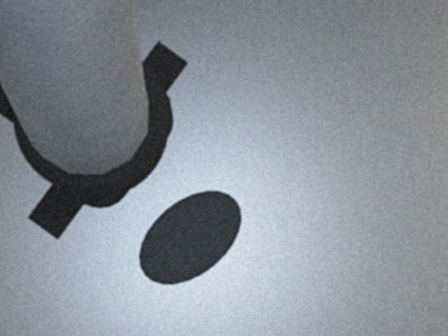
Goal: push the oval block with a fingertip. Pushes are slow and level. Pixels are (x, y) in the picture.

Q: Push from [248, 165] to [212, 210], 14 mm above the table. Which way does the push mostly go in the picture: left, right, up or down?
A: down

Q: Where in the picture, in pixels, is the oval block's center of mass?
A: [190, 237]

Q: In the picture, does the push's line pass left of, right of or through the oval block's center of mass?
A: Through it

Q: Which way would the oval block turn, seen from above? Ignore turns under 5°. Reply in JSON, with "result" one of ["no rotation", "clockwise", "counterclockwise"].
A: {"result": "no rotation"}
